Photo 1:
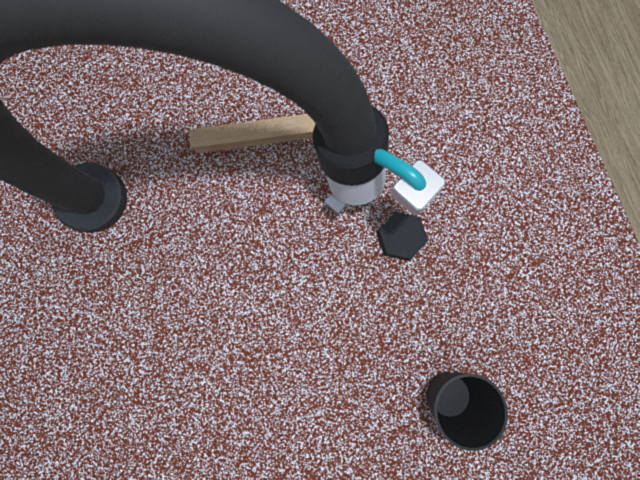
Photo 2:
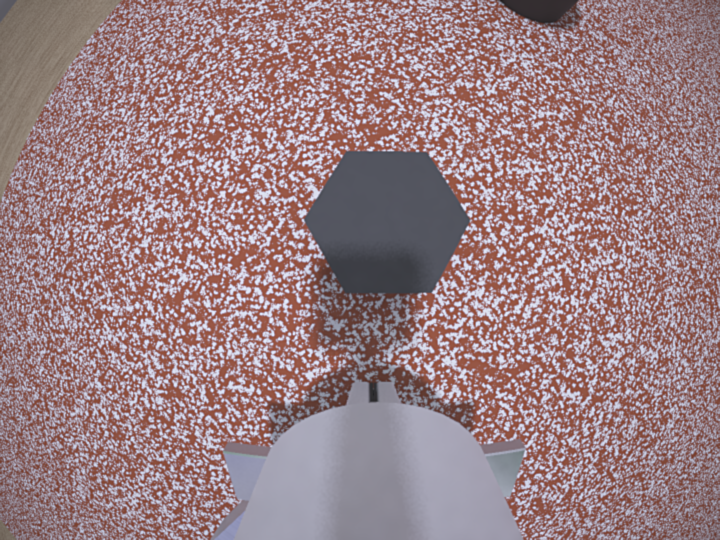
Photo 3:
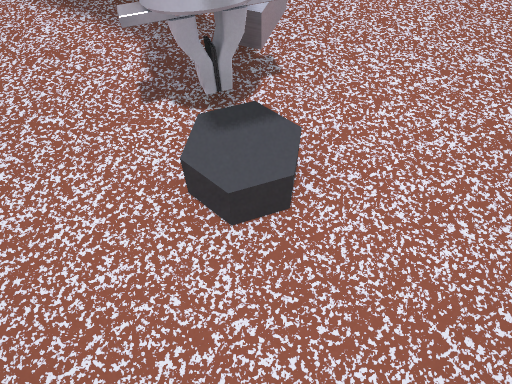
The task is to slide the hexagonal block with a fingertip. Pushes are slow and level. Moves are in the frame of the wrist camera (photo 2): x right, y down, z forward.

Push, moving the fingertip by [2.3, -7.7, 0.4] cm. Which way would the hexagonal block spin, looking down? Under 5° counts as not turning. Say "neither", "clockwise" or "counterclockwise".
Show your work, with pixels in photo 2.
The push goes from [372, 402] to [425, 226].
In photo 2, it goes mostly up.
The center of mass is at [386, 226].
The push's line passes right of the center of mass.
Pushing up, right of the center of mass, turns it counterclockwise.
Answer: counterclockwise
